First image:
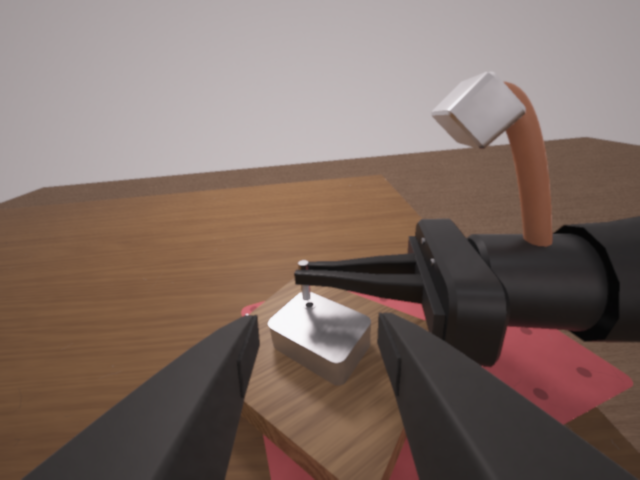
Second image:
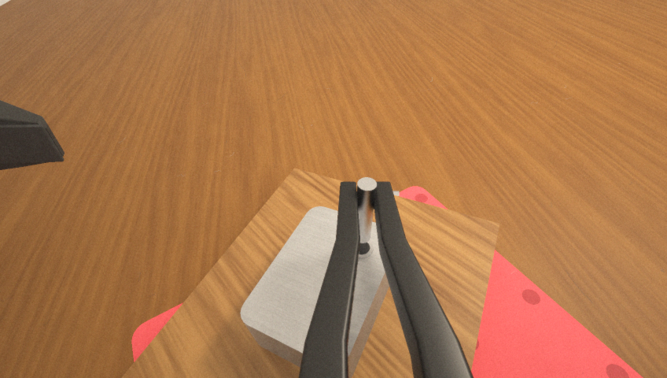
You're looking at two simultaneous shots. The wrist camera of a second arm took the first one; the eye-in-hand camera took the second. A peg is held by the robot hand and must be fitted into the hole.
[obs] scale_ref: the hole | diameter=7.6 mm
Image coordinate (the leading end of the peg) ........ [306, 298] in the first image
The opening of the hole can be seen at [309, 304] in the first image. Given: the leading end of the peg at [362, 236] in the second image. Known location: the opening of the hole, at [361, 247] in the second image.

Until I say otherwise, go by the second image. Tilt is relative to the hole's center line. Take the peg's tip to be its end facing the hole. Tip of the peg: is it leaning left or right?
Left.
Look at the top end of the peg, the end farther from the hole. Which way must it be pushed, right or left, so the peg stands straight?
Left
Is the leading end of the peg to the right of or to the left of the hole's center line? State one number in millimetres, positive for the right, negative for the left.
+0.6
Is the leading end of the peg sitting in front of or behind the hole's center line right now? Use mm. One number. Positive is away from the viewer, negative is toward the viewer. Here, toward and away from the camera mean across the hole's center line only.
+1.9
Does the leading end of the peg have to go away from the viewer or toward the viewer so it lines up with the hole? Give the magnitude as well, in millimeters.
1.9 mm toward
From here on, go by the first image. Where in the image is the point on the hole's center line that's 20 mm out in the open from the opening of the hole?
[307, 284]
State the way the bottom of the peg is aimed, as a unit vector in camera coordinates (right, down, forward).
[0.07, 0.92, 0.38]
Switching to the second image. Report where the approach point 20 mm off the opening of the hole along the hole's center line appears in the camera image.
[359, 219]
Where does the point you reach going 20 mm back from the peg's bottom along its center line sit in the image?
[365, 206]
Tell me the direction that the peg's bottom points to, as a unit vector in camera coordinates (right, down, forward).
[0.00, 0.71, 0.70]
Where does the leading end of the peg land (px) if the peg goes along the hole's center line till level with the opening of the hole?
[362, 243]
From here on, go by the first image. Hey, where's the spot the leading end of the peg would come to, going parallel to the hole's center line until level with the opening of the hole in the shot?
[307, 303]
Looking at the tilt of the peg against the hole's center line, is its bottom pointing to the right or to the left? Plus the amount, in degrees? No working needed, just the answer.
1° left
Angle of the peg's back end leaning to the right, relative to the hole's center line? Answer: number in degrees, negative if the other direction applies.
+1
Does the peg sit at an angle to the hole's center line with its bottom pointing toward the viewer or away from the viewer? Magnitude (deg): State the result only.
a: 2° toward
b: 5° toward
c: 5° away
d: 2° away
b
